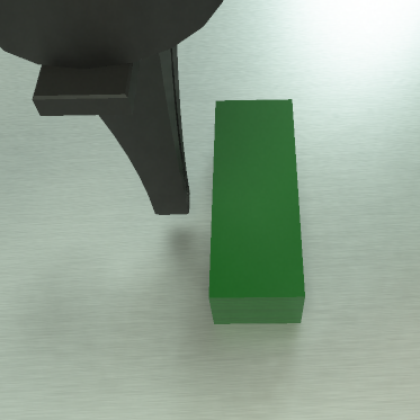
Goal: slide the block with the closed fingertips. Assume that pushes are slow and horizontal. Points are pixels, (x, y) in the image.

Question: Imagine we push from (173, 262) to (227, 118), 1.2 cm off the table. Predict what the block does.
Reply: It slides, and turns clockwise by about 10° (seen from above).
